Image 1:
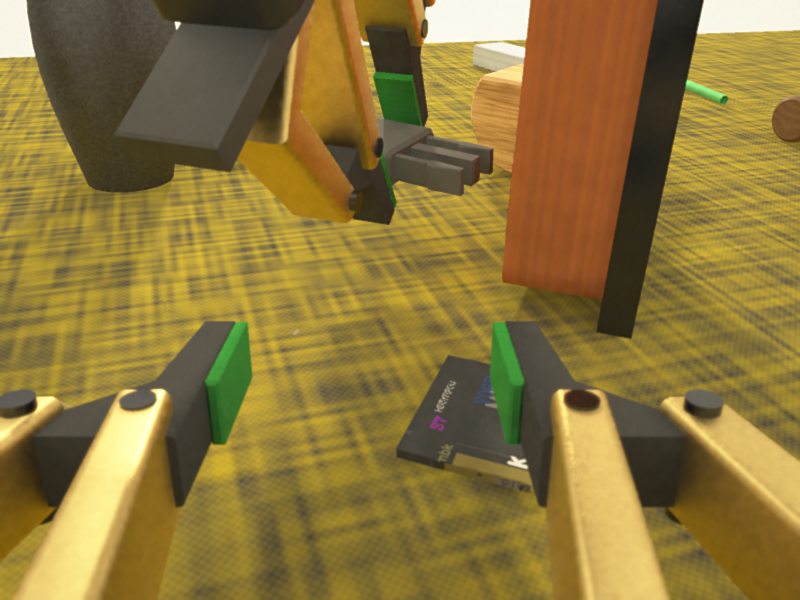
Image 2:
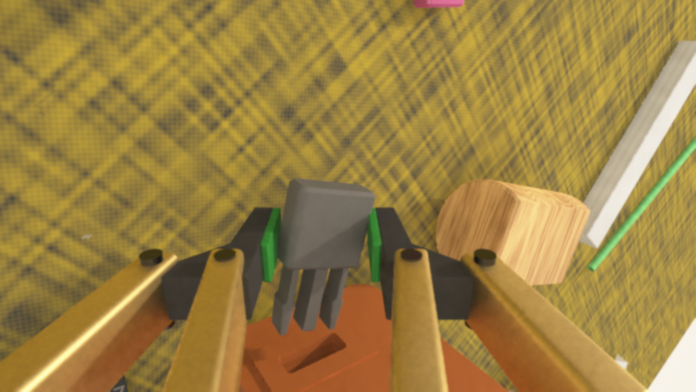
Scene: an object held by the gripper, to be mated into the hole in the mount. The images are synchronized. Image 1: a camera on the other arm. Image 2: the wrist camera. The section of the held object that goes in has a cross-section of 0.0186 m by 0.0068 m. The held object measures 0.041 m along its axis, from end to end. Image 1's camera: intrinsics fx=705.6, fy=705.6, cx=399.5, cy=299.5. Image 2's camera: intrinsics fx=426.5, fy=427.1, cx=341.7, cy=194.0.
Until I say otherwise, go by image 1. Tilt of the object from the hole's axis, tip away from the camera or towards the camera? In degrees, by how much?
Towards, 15°
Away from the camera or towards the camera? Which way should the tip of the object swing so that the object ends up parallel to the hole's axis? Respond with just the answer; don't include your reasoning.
Away
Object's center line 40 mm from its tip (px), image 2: (333, 188)
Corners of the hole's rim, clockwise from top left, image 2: (276, 357), (334, 331), (348, 346), (289, 374)
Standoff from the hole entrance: 10.8 mm
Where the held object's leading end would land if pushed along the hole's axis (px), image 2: (304, 355)
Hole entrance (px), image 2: (313, 351)
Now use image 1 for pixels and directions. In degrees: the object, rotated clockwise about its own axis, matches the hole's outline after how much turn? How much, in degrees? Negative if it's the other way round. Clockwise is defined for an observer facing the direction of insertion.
-5
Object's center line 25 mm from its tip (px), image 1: (394, 153)
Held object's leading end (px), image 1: (477, 171)
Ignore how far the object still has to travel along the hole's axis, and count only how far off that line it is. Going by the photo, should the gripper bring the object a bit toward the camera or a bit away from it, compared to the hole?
A bit away from the camera, 2.6 mm.
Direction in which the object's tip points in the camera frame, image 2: [-0.22, 0.95, 0.23]
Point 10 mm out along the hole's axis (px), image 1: (483, 168)
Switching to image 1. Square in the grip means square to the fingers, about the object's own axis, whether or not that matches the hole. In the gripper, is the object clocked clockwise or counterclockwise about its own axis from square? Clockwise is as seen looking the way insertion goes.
Counterclockwise
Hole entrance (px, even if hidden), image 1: (522, 173)
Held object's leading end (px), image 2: (303, 325)
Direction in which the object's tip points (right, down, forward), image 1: [0.82, 0.29, -0.49]
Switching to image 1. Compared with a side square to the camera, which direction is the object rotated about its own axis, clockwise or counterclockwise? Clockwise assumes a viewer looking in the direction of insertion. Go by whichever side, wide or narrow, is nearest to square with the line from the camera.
Clockwise
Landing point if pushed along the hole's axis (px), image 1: (520, 177)
